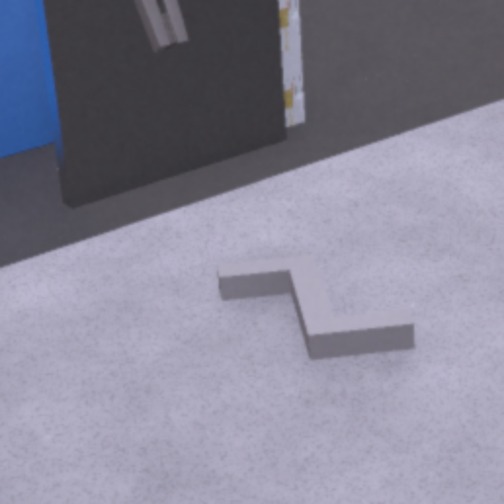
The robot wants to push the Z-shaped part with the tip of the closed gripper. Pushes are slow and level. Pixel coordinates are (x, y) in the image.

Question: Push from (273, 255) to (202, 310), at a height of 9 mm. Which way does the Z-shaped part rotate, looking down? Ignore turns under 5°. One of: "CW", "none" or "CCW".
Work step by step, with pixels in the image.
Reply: In the image, it goes mostly left.
The center of mass is at (312, 304).
The push's line passes above the center of mass.
Pushing left, above the center of mass, turns it counterclockwise.
Answer: CCW
